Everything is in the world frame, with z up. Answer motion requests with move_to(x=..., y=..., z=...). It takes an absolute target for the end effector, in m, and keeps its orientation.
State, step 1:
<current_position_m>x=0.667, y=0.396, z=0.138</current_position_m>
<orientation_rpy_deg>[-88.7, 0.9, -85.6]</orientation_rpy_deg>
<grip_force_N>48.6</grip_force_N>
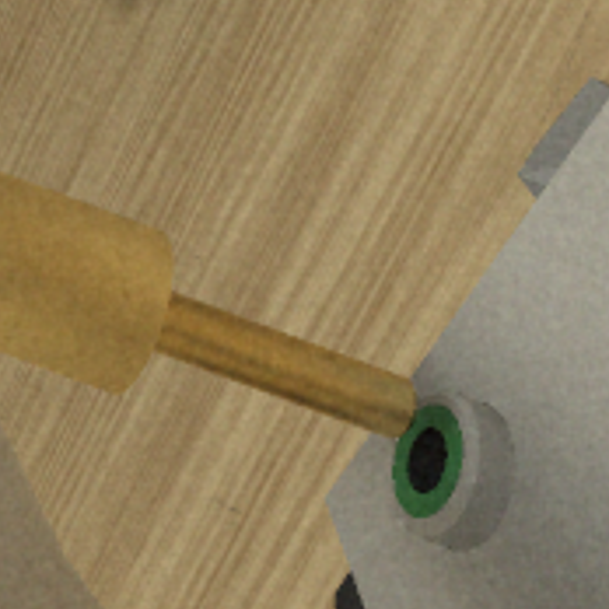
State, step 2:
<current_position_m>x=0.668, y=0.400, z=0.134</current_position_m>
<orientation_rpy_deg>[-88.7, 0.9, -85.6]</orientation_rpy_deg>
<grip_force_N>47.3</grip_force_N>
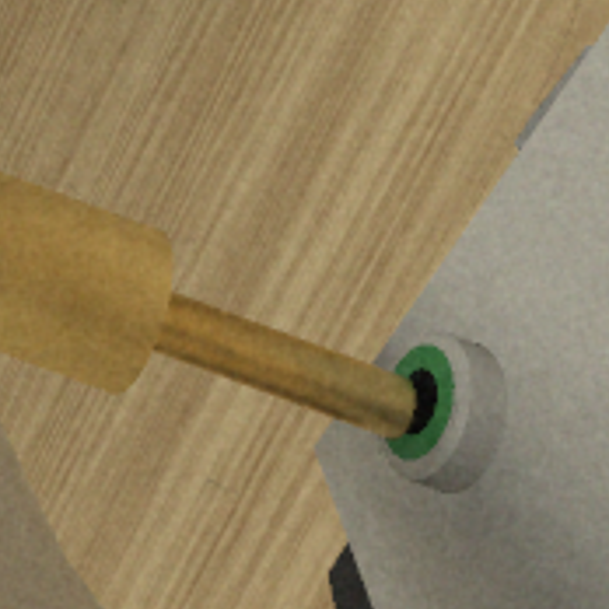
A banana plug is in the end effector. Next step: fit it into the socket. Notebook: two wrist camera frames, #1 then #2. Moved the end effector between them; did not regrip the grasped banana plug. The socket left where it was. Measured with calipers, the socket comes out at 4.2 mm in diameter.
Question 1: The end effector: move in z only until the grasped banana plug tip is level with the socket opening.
move_to(x=0.668, y=0.400, z=0.134)
